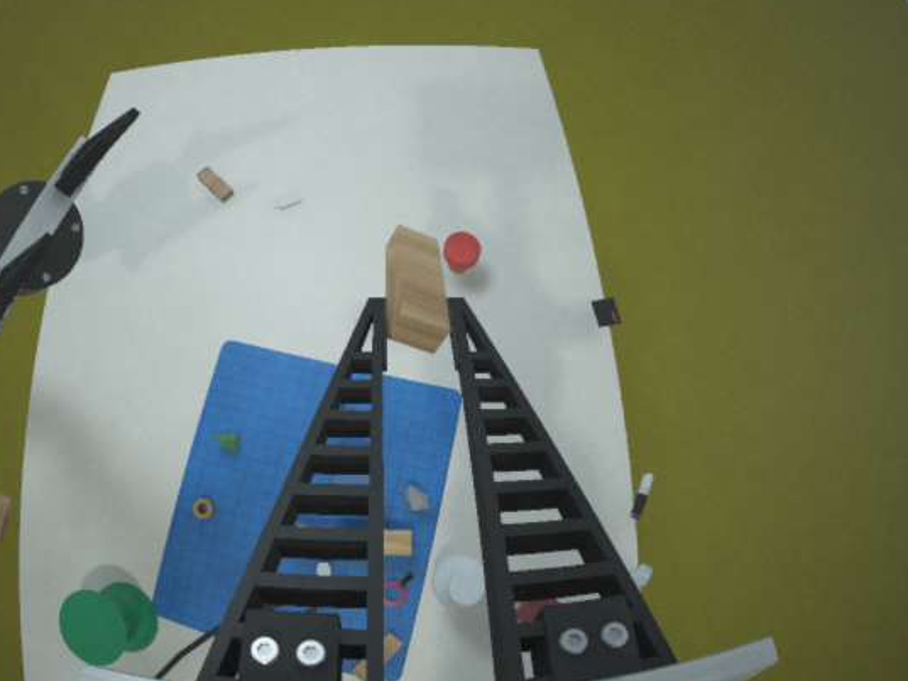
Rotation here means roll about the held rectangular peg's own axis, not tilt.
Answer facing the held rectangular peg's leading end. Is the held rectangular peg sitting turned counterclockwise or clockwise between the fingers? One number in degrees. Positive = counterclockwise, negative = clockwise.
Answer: 25
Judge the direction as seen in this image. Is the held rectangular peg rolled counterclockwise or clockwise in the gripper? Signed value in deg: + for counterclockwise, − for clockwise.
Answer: -25
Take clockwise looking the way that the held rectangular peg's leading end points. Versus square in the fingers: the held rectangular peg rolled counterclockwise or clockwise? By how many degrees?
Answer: 25 degrees clockwise
